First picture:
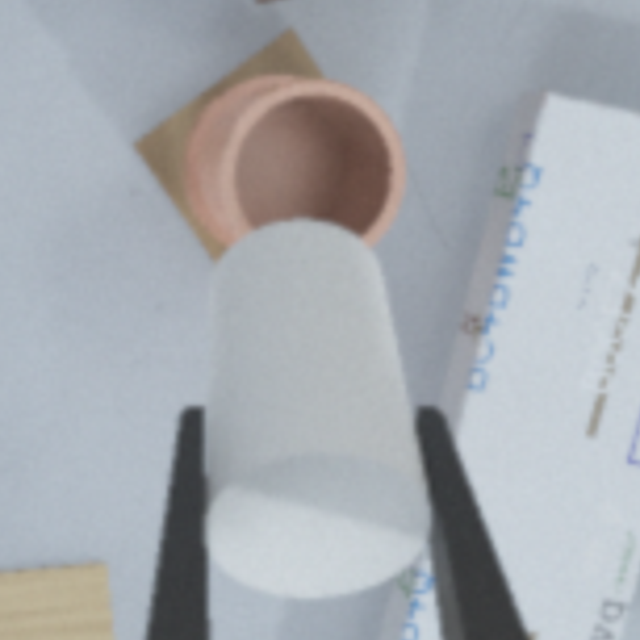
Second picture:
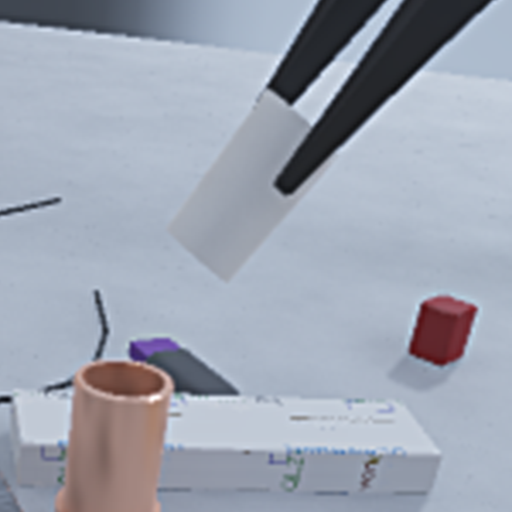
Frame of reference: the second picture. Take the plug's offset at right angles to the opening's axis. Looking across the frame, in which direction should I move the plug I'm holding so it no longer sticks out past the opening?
To the left.
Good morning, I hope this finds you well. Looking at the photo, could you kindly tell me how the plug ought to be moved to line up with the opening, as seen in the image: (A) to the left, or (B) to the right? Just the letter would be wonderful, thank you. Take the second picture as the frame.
A
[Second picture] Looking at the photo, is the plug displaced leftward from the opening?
No
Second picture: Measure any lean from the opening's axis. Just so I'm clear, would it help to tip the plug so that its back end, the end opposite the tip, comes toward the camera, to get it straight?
Yes
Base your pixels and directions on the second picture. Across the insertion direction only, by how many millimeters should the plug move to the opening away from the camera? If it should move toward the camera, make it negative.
+2 mm
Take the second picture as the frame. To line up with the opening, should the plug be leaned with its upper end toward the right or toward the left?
Its upper end should be leaned toward the left.
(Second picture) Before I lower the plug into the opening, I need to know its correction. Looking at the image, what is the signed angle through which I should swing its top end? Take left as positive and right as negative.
32°
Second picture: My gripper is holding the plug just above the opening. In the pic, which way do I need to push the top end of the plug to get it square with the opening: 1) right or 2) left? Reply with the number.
2
